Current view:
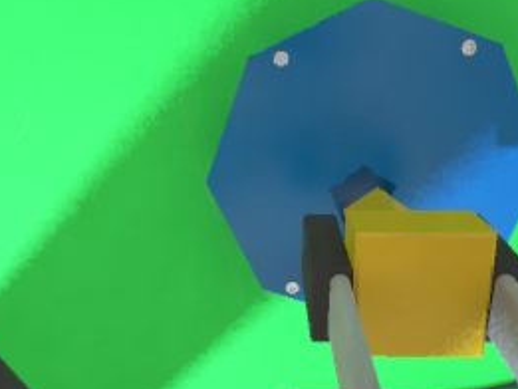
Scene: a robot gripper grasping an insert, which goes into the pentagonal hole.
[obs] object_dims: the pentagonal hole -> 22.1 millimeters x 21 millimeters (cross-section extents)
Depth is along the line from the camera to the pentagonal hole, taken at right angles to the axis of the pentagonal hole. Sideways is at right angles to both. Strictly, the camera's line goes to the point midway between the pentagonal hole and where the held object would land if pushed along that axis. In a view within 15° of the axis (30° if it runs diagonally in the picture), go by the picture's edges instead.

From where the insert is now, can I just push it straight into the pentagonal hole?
No. Roll the insert 3° counterclockwise, as seen from its back end. Then slide it straight in.
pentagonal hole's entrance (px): (364, 198)
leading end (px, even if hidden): (375, 219)
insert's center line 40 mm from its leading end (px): (411, 278)
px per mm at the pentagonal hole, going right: 2.9
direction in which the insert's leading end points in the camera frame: [0.01, -0.23, 0.97]
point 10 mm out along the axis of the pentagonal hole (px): (369, 207)
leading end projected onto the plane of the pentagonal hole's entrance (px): (363, 198)
